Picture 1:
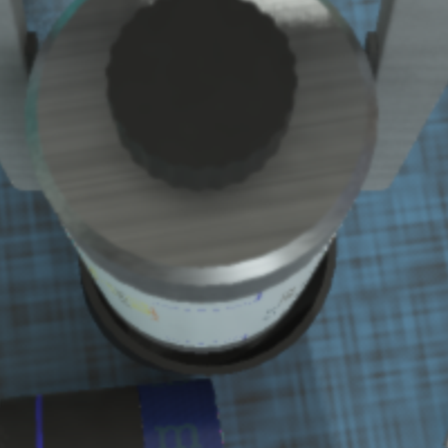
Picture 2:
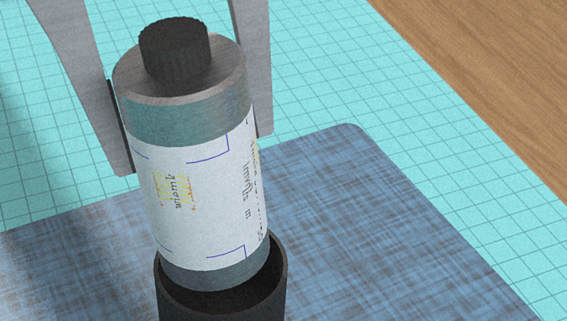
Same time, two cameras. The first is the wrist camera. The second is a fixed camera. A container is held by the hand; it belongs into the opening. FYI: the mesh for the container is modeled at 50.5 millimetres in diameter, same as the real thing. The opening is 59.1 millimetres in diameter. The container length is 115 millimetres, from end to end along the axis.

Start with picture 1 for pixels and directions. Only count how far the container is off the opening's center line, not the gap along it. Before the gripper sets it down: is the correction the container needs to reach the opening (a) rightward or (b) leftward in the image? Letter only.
a
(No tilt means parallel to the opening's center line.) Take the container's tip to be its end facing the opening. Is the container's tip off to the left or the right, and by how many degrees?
The right, 6°
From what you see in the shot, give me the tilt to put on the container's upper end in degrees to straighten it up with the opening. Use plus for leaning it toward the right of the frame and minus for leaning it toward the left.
6°
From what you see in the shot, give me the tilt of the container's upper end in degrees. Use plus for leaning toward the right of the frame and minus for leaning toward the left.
-6°
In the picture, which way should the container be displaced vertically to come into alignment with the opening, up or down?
Up
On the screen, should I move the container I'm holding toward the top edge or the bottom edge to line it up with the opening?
top
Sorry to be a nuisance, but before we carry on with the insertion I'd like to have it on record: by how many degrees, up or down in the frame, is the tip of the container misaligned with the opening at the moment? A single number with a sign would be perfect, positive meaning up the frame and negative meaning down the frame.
-4°
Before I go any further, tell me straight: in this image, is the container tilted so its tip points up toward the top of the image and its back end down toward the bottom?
No
